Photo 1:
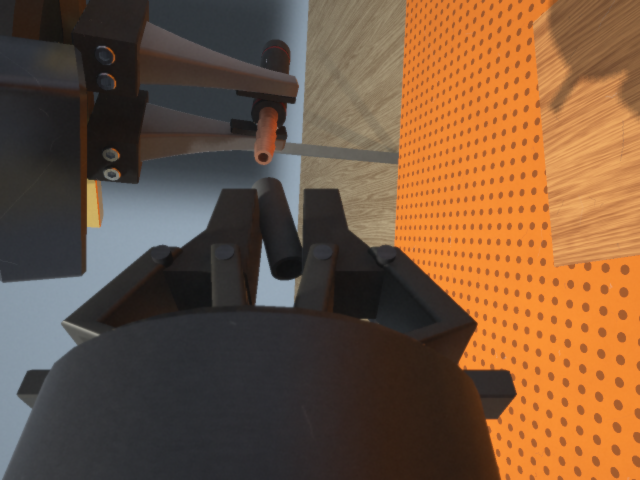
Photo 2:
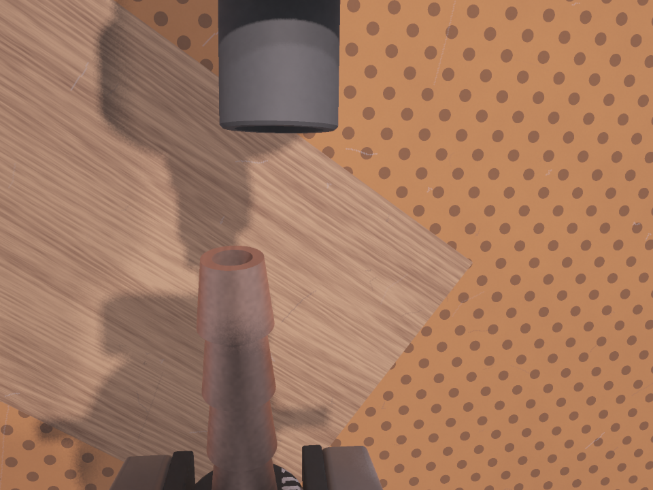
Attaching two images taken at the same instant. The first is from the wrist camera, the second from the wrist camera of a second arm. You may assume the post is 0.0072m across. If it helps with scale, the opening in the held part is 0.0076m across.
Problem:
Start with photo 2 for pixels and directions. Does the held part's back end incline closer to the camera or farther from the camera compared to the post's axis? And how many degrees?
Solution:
Farther, 15 degrees
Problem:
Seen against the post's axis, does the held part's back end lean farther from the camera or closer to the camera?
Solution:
Farther
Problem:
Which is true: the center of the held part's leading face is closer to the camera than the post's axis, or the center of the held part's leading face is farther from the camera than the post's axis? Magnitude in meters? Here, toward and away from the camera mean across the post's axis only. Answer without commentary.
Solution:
Farther, 0.002 m
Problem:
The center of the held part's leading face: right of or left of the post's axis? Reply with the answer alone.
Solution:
Right
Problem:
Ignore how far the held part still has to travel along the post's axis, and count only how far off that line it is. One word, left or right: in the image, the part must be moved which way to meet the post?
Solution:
left
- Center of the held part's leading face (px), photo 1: x=266, y=189
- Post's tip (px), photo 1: x=263, y=157
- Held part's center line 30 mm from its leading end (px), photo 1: x=286, y=259
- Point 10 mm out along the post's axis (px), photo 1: x=261, y=175
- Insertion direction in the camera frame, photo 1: [-0.01, -0.68, 0.73]
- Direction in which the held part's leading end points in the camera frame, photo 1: [-0.25, -0.72, 0.65]
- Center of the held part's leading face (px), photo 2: x=279, y=129
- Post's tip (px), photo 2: x=232, y=257
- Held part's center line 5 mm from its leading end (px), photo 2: x=279, y=69
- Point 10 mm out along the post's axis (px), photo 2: x=226, y=144
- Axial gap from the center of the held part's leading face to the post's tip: 0.011 m
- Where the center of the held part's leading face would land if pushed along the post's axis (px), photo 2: x=280, y=245
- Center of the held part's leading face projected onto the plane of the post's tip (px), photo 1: x=268, y=169
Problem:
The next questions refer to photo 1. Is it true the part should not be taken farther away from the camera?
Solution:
Yes
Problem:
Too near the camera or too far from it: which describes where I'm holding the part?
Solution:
Too far from it.
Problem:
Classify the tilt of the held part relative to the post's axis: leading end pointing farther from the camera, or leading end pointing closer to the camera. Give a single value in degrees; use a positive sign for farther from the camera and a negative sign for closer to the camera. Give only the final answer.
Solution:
-2
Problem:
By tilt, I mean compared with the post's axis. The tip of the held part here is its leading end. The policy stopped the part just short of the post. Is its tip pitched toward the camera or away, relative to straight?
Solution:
Its tip is pitched toward the camera.
